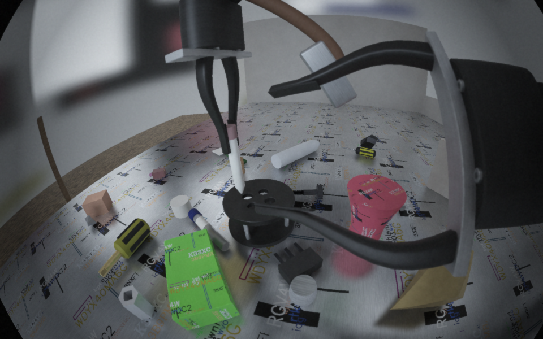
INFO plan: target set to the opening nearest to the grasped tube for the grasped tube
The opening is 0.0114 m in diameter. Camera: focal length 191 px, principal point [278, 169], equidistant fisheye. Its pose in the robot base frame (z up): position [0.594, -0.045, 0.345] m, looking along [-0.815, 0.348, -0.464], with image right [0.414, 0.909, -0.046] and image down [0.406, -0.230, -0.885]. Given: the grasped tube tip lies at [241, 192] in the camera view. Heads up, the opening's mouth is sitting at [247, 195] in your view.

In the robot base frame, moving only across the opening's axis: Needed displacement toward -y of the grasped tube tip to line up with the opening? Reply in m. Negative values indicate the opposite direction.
-0.006

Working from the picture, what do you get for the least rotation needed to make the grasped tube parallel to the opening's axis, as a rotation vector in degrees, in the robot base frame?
[-2, -1, 0]

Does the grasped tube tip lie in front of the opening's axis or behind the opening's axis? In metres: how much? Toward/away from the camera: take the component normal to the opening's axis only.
0.002 m in front

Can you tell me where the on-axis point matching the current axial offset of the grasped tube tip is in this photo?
[246, 191]

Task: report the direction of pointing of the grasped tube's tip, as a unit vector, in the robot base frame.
[-0.02, 0.03, -1.00]

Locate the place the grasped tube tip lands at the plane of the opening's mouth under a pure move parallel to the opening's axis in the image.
[242, 197]

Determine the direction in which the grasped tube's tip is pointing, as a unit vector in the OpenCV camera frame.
[0.07, 0.87, 0.49]

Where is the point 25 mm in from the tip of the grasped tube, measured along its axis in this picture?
[237, 173]

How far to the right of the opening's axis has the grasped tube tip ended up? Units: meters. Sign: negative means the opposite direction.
-0.006

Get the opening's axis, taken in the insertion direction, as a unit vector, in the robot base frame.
[0.00, 0.00, -1.00]

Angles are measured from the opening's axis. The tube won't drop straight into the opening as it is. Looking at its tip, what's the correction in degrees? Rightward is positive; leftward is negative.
-2°

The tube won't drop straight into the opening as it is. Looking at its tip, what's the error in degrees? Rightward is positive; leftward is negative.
+2°
